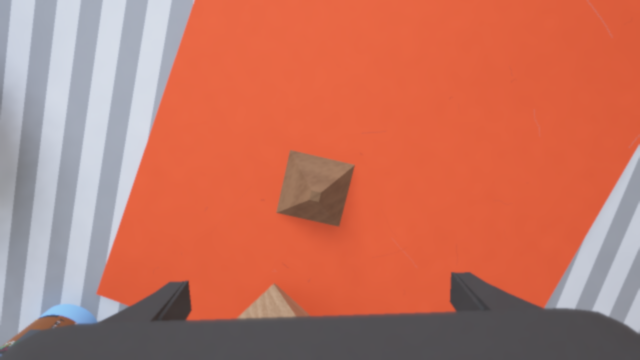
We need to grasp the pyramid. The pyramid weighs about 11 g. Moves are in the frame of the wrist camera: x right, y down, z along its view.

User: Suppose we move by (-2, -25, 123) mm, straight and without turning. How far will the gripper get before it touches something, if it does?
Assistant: All the way
